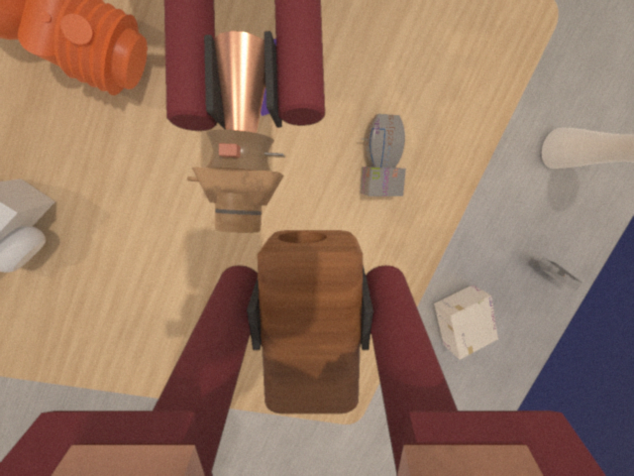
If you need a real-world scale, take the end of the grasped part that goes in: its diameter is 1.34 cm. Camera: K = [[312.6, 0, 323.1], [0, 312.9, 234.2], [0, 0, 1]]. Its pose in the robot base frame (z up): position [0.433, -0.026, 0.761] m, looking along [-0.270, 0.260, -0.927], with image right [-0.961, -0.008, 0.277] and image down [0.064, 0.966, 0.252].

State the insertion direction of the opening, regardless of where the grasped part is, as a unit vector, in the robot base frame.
[0.00, 1.00, 0.03]
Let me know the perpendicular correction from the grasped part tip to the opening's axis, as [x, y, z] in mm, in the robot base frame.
[-17.7, -0.2, 8.2]
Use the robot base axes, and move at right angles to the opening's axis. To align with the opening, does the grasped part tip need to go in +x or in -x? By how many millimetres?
-x, 17.7 mm
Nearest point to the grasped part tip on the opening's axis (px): [302, 233]
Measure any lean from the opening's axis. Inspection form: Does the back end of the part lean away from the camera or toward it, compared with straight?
The back end leans 7.9° away from the camera.
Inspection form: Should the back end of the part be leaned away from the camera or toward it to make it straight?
The back end should be leaned 7.9° toward the camera.
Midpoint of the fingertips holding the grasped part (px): [247, 120]
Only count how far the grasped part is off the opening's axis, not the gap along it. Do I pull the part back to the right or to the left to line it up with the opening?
right
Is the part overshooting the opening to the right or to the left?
left
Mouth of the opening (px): [302, 236]
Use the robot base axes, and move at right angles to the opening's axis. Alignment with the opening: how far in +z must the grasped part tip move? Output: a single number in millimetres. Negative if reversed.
8.2
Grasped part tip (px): [238, 230]
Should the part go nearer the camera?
Yes
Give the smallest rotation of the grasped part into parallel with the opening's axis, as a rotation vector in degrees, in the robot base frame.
[-7, 0, 5]
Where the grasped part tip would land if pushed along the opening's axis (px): [238, 234]
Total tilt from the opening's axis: 9.1°
